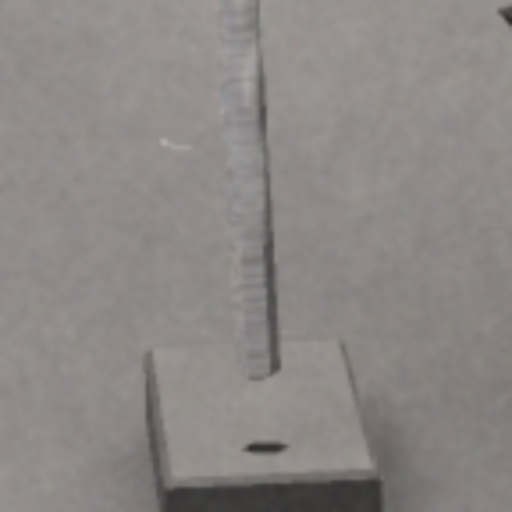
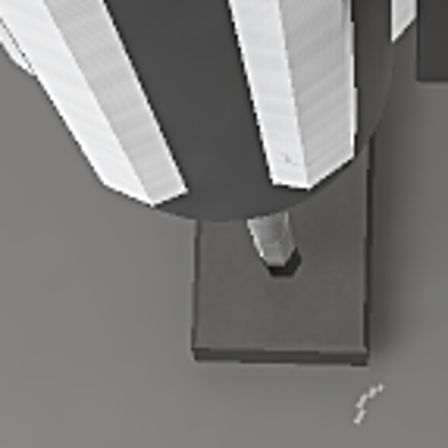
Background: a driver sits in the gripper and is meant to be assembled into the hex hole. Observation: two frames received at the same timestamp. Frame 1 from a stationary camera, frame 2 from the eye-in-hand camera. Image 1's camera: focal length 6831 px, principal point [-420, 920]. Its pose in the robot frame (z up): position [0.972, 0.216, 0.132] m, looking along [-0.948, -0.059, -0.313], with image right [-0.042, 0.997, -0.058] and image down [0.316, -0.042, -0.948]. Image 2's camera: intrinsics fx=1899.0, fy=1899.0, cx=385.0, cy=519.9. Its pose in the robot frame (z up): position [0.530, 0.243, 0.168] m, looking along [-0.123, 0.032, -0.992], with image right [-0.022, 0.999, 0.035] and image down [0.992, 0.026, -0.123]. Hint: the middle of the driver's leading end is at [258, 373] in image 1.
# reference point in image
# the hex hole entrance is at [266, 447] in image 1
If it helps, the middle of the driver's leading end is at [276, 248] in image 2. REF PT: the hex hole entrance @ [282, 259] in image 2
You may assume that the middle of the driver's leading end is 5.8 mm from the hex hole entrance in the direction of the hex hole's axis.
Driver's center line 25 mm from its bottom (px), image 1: [239, 38]
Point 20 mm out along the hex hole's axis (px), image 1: [258, 178]
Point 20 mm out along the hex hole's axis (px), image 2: [277, 192]
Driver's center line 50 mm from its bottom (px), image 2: [228, 76]
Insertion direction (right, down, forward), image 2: [-0.04, 0.12, 0.99]
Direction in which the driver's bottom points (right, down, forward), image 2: [0.00, 0.06, 1.00]
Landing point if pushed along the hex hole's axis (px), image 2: [277, 266]
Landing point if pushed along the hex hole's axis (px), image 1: [260, 450]

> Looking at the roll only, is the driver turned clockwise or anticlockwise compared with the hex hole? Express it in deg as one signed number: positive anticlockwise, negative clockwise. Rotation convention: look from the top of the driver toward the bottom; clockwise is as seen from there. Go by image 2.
0

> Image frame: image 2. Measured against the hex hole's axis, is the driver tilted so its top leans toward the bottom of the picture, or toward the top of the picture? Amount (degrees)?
Down, 4 deg

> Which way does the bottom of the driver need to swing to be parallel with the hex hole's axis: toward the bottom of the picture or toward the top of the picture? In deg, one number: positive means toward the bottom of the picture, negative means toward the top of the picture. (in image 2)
4

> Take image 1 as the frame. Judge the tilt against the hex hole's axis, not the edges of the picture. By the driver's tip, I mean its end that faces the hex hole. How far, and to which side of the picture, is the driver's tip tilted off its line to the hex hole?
2° to the right

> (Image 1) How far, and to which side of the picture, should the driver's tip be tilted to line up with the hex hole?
2° to the left
